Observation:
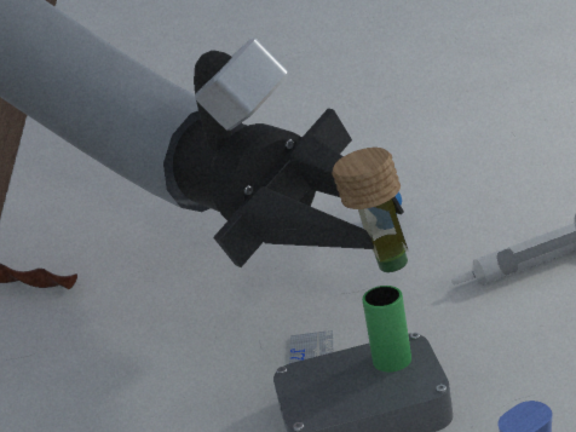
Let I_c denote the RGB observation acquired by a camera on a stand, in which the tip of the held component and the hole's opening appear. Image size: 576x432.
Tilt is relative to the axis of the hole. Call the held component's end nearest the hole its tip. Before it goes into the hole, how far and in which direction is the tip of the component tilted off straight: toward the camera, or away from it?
2° toward the camera
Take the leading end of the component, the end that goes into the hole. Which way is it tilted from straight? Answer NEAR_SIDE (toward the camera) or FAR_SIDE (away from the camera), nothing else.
NEAR_SIDE
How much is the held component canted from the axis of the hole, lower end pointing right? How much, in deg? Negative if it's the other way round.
+8
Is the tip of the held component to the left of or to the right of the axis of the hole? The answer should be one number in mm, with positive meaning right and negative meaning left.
+8
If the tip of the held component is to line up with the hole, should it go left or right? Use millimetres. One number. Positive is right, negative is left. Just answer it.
-8
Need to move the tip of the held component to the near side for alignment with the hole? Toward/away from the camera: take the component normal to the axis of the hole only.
yes
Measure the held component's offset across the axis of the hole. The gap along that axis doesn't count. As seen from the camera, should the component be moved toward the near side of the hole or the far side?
near
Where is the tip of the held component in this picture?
x=393, y=264
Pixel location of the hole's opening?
x=382, y=296
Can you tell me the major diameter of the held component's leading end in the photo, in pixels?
29 px
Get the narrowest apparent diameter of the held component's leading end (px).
14 px
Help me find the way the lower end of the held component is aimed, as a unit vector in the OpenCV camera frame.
[0.26, 0.78, 0.57]
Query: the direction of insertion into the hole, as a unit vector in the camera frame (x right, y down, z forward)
[0.12, 0.80, 0.59]
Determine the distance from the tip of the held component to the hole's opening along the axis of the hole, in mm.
6 mm
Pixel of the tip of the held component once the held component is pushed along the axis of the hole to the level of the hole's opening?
x=395, y=275
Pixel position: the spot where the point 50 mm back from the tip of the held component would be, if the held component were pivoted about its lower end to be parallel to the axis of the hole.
x=380, y=175
